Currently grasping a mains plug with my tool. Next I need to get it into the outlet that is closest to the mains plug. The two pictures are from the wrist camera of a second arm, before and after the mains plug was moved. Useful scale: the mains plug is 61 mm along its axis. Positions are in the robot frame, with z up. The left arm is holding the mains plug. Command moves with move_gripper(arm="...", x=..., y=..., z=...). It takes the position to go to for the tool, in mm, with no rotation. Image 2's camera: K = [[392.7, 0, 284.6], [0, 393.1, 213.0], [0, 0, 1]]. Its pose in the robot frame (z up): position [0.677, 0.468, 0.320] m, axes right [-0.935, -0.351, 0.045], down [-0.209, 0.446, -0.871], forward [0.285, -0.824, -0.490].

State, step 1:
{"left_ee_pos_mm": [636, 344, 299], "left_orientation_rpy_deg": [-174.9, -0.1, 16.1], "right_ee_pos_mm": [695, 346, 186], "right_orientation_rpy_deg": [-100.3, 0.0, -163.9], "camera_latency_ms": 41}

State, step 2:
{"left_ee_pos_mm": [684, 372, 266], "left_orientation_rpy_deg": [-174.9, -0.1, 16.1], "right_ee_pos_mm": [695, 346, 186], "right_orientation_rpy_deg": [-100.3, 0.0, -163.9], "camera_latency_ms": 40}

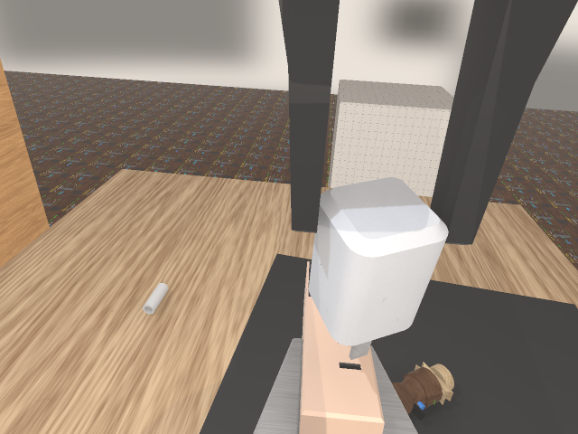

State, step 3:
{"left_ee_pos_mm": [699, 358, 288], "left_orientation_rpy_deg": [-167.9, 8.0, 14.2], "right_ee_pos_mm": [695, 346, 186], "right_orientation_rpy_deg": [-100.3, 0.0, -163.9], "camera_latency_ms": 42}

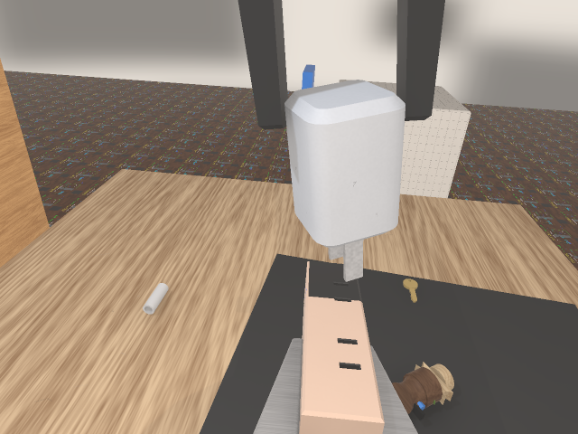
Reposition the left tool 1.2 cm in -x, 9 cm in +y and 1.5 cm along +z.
move_gripper(arm="left", x=687, y=448, z=303)
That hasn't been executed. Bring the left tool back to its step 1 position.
move_gripper(arm="left", x=636, y=344, z=299)
